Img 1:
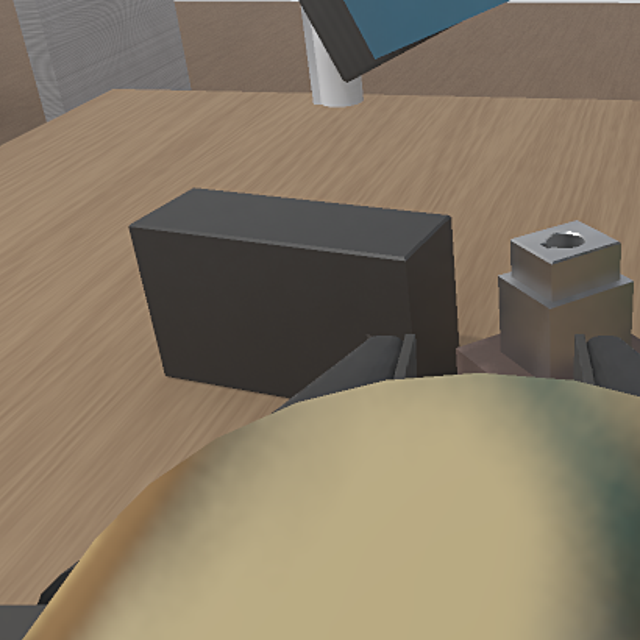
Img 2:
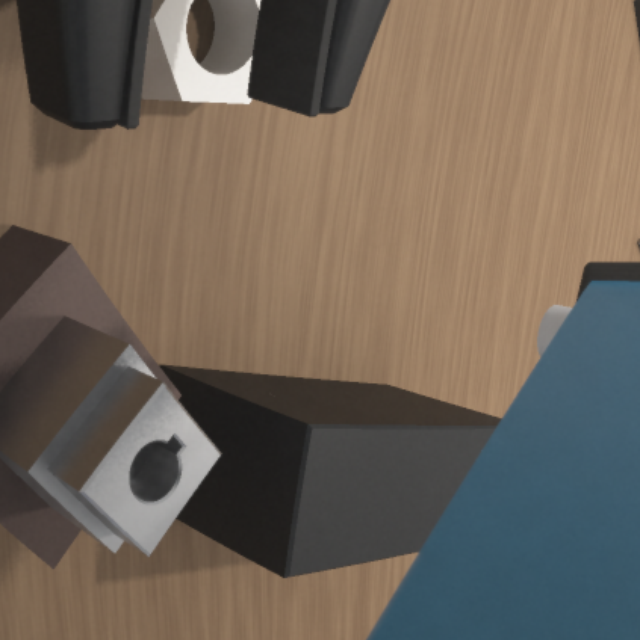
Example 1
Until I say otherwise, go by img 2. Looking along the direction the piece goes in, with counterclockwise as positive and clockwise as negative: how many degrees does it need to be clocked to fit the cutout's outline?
22°

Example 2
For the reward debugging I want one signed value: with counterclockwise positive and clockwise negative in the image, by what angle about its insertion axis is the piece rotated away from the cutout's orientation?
-22°

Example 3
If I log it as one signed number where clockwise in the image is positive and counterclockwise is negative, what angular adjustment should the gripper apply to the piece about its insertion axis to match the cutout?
-22°

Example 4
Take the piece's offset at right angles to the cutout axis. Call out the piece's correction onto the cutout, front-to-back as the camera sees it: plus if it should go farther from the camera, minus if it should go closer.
-27 mm

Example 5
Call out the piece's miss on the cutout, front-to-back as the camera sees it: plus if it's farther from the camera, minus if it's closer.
+27 mm

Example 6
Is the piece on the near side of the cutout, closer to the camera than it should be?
No

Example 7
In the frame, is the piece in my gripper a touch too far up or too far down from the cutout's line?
up

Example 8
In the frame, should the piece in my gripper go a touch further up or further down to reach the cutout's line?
down
